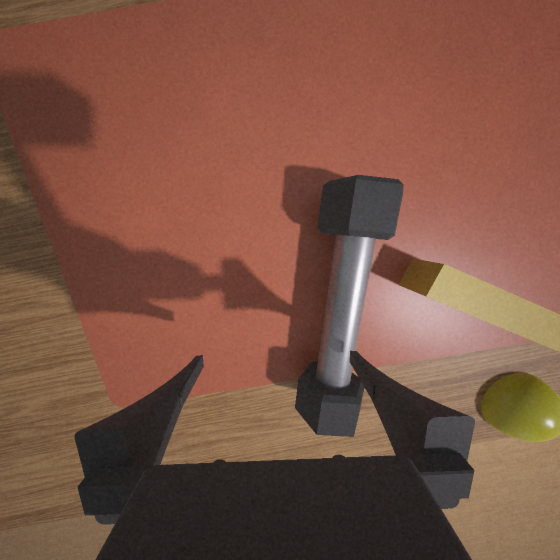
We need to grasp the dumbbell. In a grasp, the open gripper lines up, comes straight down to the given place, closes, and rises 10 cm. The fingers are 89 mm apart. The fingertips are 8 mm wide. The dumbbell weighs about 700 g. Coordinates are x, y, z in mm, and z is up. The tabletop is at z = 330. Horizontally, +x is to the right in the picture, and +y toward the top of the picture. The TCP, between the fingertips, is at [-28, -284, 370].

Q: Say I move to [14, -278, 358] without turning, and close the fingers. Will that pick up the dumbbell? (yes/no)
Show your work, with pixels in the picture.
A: Open fingertips: [272, 341] and [406, 337]
Their height above the table: 28 mm
Way in: clear.
The fingers overlap it by 5 mm from their tips.
They meet a corner or a slope.
That's too steep for friction to hold.
Answer: no
